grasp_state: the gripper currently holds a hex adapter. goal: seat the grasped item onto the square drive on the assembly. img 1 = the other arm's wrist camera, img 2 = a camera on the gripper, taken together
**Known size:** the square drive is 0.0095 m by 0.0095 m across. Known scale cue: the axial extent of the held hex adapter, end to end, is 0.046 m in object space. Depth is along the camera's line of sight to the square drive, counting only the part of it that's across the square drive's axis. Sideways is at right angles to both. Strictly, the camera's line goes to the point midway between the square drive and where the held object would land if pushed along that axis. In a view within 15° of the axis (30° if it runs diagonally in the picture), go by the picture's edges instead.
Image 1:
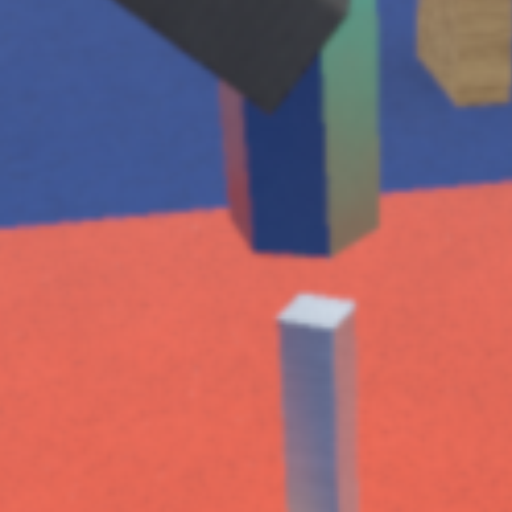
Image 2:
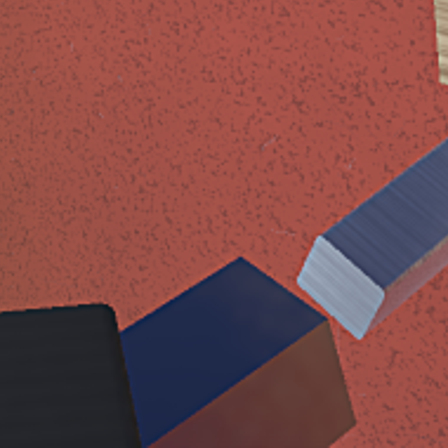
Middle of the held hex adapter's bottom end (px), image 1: (304, 224)
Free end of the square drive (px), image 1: (316, 310)
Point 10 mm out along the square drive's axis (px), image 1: (314, 250)
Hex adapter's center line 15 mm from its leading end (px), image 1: (299, 130)
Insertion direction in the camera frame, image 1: [0.01, 0.82, 0.58]
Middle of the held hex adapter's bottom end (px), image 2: (269, 354)
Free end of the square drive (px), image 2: (339, 287)
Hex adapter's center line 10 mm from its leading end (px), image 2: (209, 397)
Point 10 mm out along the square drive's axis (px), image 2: (284, 332)
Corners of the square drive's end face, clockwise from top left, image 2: (318, 233), (386, 293), (360, 341), (295, 282)
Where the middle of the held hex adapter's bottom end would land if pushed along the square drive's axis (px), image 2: (349, 289)
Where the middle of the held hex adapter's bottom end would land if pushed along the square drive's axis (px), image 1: (307, 312)
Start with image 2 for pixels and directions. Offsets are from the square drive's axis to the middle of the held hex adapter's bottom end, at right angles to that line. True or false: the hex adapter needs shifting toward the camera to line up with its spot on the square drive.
False
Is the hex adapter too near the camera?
Yes
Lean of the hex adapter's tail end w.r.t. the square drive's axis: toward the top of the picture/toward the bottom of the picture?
Up
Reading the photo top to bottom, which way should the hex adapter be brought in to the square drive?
Toward the top
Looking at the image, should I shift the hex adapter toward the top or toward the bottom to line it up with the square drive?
Shift it toward the top of the image.
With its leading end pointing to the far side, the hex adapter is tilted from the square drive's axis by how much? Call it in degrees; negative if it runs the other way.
5
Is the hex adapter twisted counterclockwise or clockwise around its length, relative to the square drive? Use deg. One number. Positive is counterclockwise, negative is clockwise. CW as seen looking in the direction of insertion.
12
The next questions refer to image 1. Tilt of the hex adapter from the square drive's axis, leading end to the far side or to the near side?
Far side
